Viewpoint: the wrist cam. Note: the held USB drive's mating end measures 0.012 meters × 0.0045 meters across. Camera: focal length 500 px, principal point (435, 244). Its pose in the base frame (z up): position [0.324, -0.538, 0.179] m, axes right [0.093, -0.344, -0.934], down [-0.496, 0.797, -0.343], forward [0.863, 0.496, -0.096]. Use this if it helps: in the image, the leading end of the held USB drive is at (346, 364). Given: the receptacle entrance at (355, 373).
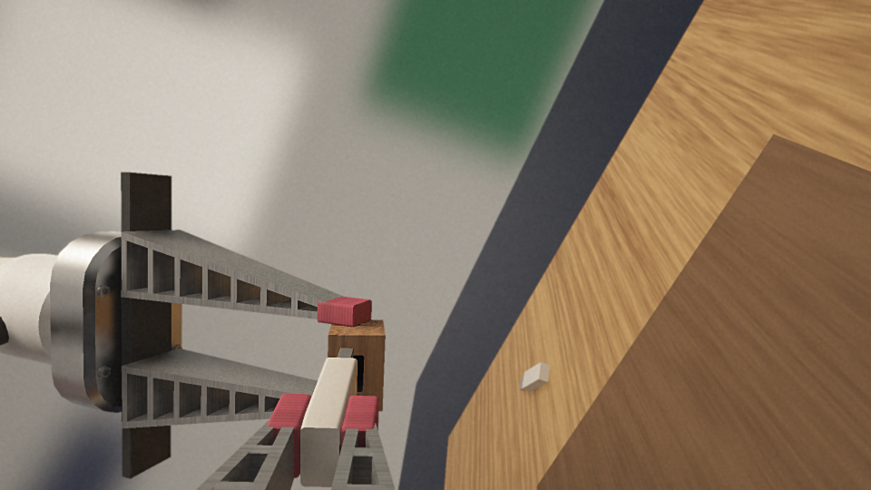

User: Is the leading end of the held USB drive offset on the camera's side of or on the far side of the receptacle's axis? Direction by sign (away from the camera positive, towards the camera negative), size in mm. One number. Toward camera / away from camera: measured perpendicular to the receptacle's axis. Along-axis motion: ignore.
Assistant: -4
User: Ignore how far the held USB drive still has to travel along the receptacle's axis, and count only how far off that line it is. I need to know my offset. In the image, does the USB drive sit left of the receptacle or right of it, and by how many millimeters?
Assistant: Left of it, 3 mm
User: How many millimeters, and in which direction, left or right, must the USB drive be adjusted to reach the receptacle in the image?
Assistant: 3 mm, right
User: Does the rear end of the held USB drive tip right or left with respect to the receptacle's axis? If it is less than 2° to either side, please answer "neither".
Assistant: Left
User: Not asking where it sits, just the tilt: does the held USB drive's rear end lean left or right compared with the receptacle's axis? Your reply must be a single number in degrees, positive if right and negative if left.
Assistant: -5
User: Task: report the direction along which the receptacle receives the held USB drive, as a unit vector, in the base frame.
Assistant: [0.88, 0.47, 0.06]
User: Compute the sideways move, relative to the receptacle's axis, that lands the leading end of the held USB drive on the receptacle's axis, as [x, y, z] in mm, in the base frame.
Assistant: [-1.1, 2.5, -4.2]
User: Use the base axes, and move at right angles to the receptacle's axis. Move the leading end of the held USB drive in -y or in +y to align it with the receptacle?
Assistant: +y
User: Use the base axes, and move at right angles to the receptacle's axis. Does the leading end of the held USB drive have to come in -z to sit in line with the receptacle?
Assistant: Yes
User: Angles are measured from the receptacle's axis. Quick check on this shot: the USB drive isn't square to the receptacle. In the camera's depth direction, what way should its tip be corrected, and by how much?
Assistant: Away from the camera, 9°
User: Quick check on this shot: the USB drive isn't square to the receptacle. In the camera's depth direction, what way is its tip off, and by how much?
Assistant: Toward the camera, 9°
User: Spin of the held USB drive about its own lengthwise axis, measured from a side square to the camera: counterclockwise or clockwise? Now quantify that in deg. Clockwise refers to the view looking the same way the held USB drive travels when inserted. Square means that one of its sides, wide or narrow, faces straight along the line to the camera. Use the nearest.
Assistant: Counterclockwise, 14°
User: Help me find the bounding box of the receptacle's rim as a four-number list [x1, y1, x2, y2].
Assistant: [347, 355, 364, 391]
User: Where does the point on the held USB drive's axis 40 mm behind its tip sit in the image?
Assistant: (326, 435)
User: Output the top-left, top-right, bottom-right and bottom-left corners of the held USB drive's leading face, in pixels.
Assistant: (340, 347), (353, 348), (353, 380), (339, 380)
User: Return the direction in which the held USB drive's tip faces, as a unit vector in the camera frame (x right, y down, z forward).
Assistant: [-0.04, -0.23, 0.97]
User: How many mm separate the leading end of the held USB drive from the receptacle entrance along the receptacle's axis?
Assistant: 2 mm
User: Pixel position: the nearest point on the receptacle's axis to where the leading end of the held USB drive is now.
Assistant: (355, 375)
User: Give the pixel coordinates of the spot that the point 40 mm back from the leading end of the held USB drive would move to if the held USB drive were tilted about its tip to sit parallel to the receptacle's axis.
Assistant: (340, 414)
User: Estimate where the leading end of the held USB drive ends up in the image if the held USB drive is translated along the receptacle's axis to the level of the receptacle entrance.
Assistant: (346, 362)
